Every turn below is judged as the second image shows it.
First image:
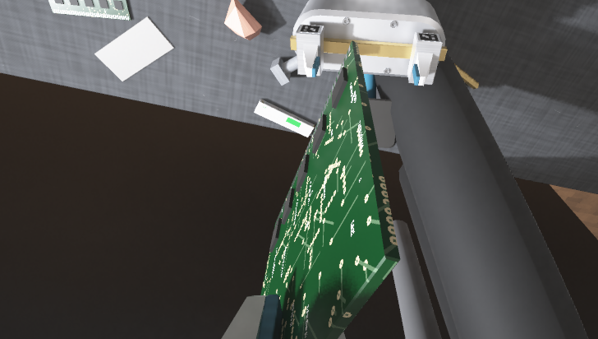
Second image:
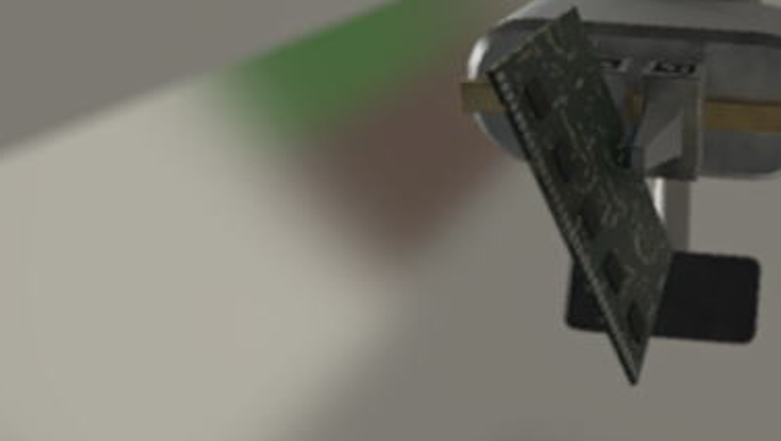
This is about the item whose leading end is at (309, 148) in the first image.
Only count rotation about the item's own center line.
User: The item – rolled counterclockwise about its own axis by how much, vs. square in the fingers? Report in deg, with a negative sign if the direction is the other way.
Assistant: +22
